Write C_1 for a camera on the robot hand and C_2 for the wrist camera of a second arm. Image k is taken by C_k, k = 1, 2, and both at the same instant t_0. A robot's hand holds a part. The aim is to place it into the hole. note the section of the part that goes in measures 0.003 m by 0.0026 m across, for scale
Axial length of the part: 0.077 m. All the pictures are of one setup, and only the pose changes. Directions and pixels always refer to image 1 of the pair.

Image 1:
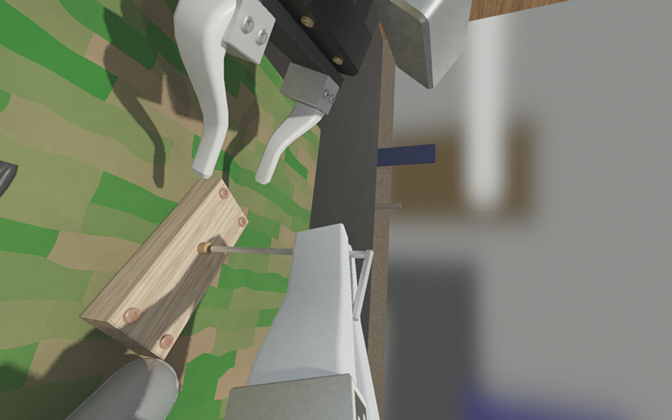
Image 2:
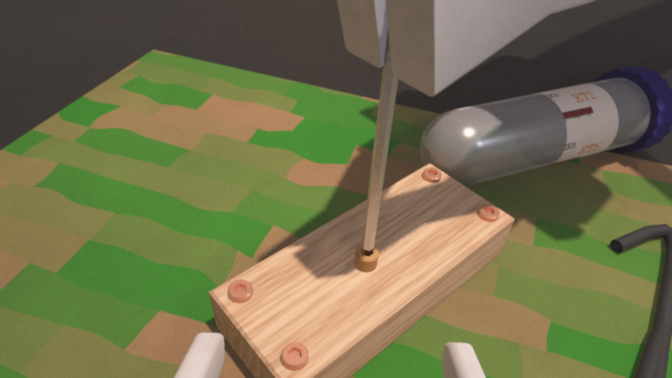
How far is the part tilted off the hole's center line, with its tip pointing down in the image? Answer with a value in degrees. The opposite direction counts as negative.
0

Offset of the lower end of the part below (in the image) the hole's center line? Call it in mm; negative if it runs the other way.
0.0

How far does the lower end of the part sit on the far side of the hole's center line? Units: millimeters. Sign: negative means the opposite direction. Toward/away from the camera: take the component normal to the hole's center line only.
0.0

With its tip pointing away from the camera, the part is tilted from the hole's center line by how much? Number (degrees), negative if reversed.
0

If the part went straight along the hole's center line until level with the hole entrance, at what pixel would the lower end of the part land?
(209, 248)

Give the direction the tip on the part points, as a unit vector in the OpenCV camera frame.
[-0.93, 0.01, 0.36]

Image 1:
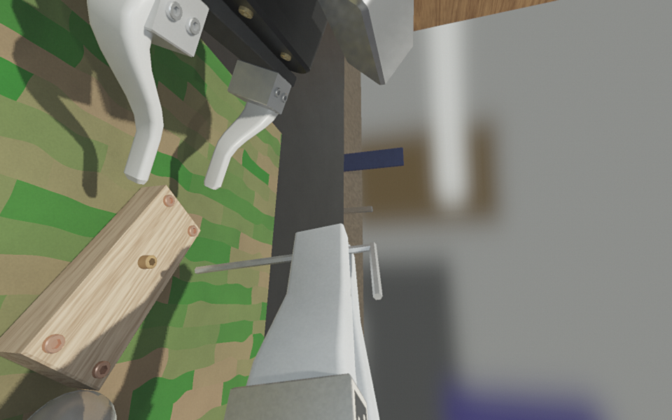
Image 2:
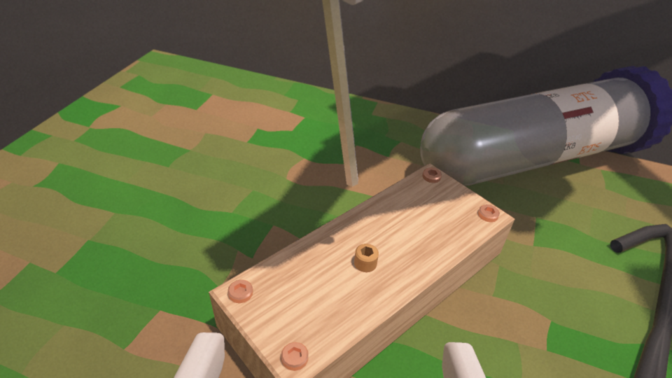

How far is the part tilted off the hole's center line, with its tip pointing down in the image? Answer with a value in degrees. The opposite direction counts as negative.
6

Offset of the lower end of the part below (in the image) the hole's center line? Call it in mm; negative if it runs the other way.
4.0

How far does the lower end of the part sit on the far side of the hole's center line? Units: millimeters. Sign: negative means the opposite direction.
5.6

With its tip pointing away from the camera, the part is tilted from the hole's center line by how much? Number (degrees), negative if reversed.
-8

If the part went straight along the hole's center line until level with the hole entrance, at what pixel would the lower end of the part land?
(162, 271)

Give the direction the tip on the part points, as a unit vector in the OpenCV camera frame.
[-0.98, 0.15, 0.13]

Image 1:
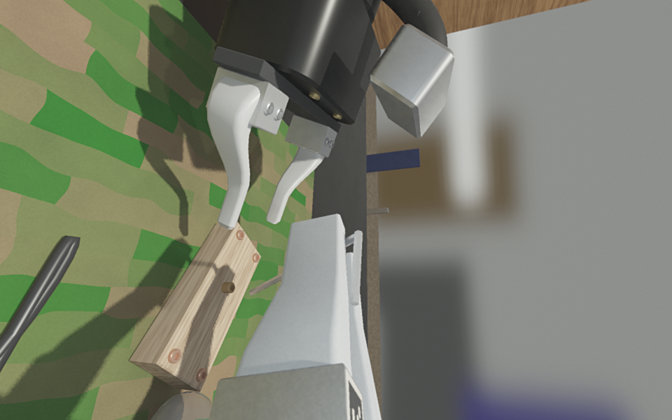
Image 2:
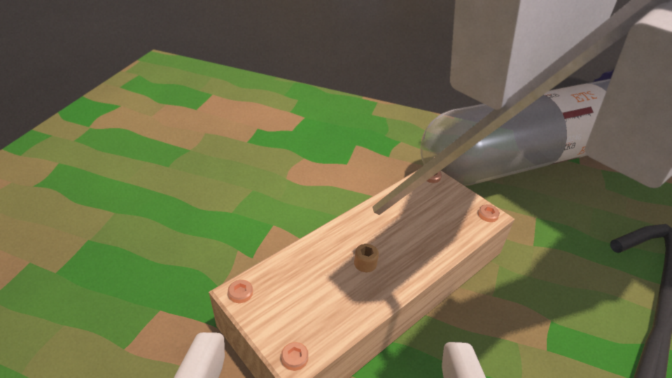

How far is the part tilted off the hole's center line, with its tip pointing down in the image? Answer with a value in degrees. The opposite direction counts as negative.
16

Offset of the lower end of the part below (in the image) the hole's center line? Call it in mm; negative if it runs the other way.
2.4

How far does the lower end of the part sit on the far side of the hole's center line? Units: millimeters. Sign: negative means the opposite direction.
-0.8

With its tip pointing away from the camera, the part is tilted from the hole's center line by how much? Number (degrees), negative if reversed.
26

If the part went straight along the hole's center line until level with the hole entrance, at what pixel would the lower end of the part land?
(230, 292)

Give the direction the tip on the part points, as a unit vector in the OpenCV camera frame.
[-0.68, 0.43, 0.59]

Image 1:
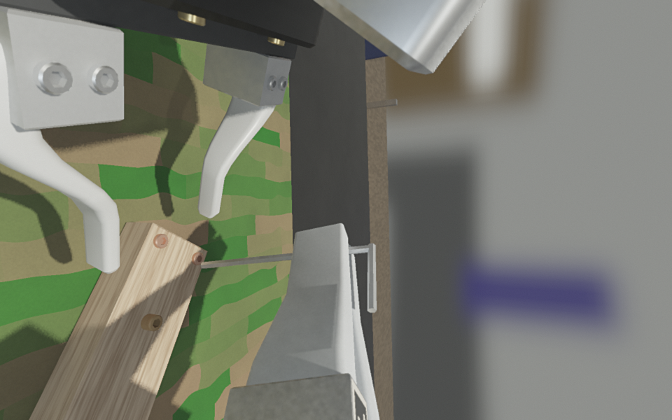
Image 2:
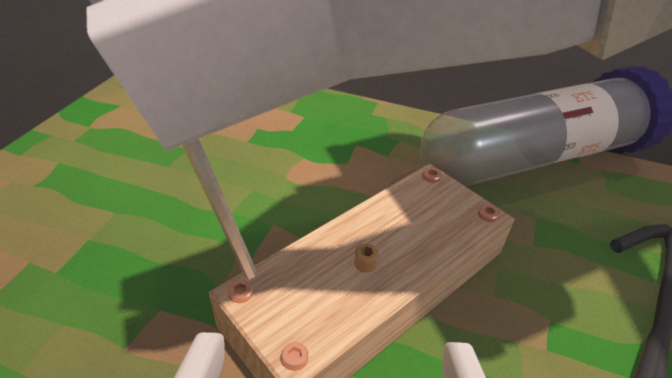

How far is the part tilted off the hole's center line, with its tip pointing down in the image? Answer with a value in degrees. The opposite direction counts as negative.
9

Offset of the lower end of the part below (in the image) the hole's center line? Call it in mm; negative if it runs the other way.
-24.2

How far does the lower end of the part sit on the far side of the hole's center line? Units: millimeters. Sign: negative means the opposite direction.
15.5

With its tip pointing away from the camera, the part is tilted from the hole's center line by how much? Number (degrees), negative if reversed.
-6

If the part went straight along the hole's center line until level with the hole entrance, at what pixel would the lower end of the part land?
(201, 265)

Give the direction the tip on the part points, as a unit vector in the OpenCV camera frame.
[-0.97, 0.13, 0.22]

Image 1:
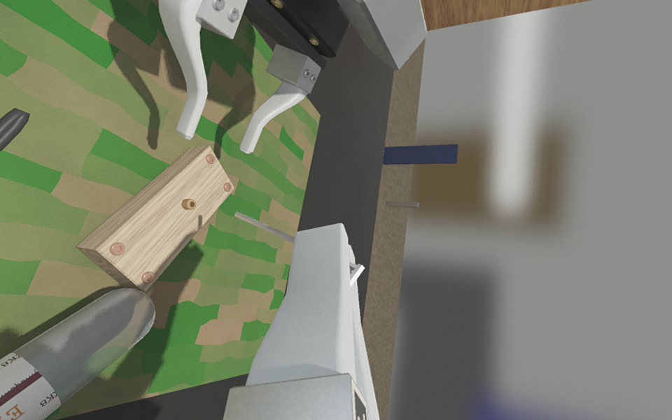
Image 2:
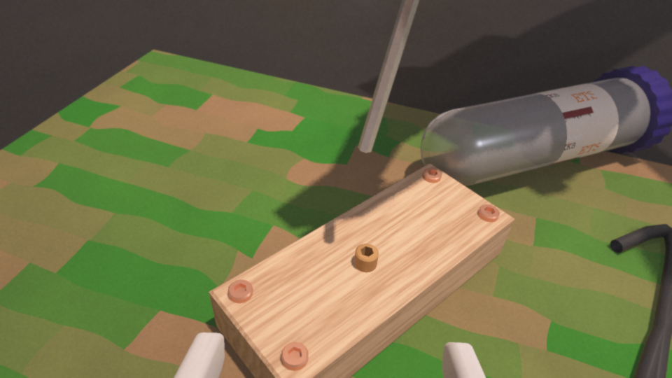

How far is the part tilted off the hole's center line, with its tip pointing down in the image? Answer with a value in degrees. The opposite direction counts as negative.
-13

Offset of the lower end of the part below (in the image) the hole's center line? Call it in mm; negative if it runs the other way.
3.8

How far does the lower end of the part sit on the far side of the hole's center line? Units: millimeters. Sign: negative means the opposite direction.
3.2

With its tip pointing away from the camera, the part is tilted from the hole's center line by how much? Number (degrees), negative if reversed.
11

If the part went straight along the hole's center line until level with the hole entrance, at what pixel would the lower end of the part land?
(196, 211)

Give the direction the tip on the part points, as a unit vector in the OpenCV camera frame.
[-0.78, -0.26, 0.57]
